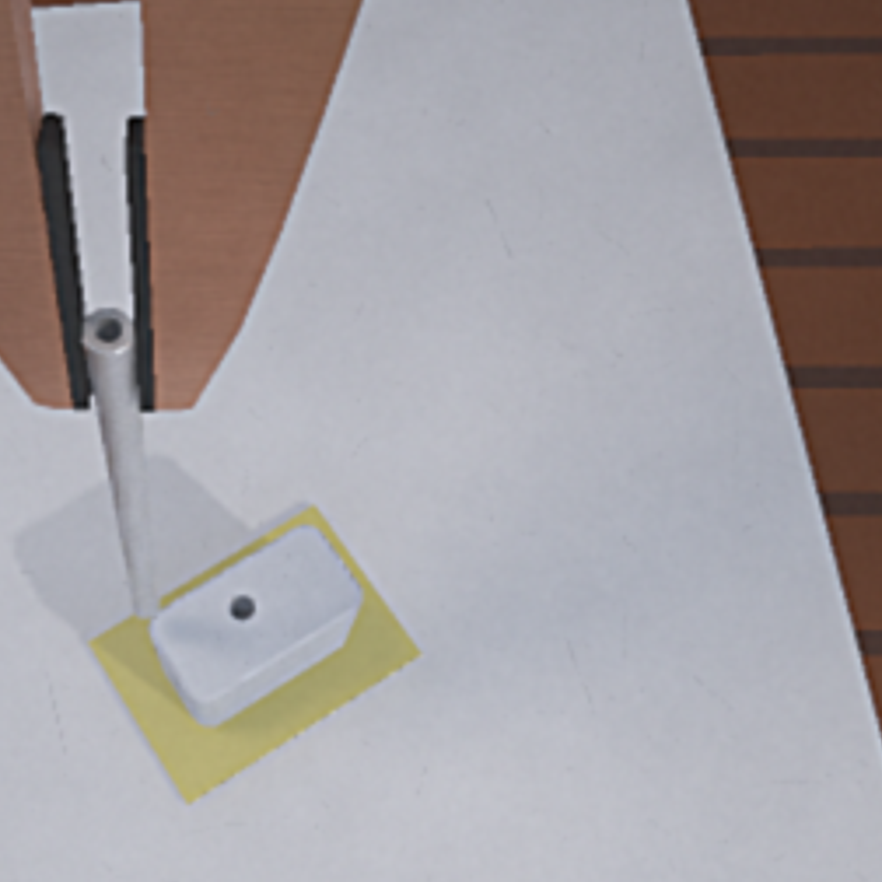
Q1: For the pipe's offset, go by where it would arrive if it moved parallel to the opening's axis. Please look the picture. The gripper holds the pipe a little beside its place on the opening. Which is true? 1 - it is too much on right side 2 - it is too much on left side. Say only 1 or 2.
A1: 2
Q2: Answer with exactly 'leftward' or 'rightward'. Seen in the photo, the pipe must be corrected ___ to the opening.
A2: rightward
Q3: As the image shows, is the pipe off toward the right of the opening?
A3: No
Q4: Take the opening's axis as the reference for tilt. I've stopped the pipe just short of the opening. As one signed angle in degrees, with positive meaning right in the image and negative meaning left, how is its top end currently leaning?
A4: 3.3°
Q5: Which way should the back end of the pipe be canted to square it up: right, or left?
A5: It should be canted left.
